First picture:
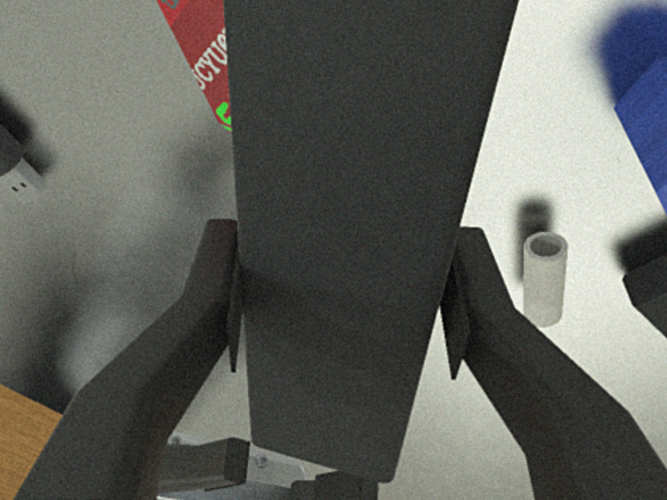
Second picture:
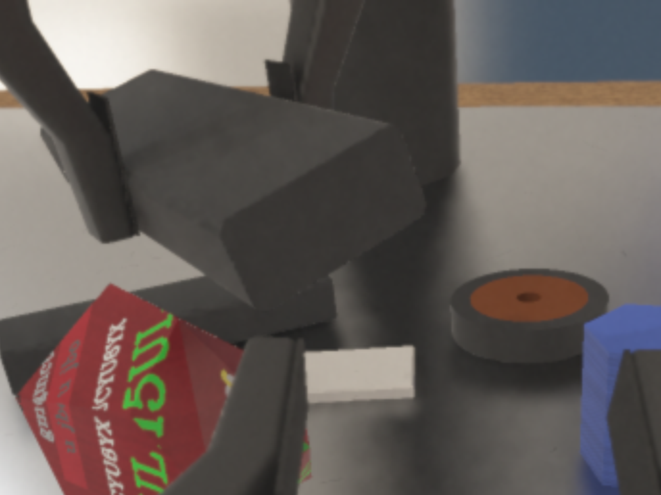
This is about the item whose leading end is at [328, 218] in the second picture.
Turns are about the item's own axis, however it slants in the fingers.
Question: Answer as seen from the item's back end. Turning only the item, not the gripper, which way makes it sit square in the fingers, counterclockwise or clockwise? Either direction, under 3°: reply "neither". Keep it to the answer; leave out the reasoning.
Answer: counterclockwise
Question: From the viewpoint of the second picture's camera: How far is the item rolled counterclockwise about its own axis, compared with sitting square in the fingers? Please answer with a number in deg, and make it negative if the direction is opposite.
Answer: +16
